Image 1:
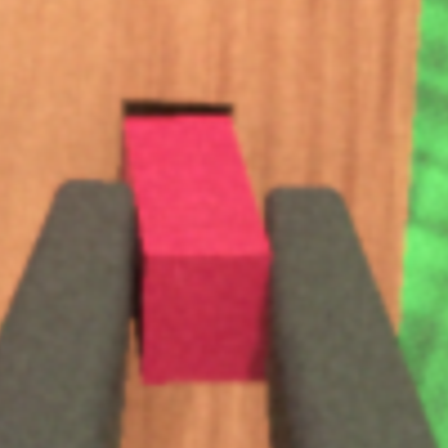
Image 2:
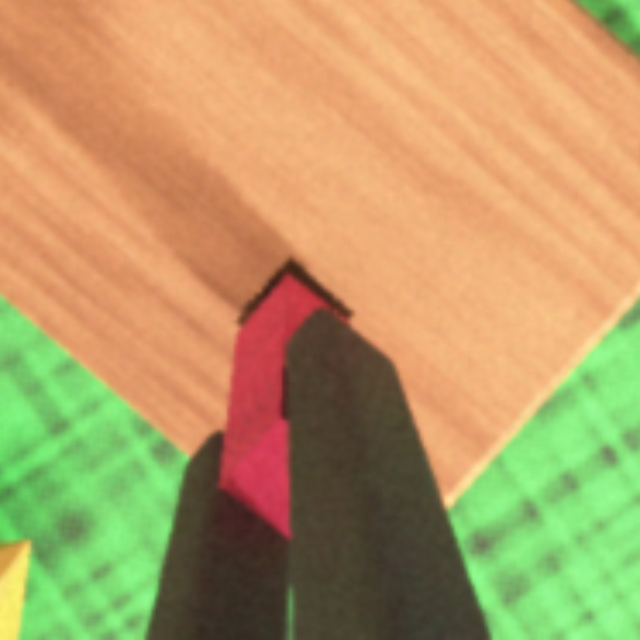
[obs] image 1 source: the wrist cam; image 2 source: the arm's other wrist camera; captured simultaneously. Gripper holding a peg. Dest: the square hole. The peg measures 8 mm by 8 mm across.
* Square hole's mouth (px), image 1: [174, 157]
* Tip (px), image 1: [176, 171]
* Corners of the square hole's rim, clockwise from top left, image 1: [124, 100], [232, 106], [225, 214], [117, 208]
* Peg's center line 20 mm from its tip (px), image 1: [200, 288]
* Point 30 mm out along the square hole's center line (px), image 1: [177, 359]
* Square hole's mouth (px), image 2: [294, 316]
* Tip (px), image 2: [293, 328]
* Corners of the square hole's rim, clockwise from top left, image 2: [290, 258], [352, 312], [297, 374], [235, 320]
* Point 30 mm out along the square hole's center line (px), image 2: [291, 476]
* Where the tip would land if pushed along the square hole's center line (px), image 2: [293, 317]
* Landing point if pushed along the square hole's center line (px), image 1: [175, 157]
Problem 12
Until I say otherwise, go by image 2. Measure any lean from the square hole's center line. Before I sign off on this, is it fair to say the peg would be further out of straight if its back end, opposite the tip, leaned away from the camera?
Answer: Yes
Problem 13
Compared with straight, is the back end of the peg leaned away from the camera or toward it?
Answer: Away from the camera
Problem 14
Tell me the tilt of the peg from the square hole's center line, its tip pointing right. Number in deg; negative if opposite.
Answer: 1
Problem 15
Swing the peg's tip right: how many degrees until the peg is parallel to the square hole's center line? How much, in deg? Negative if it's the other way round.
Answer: -1
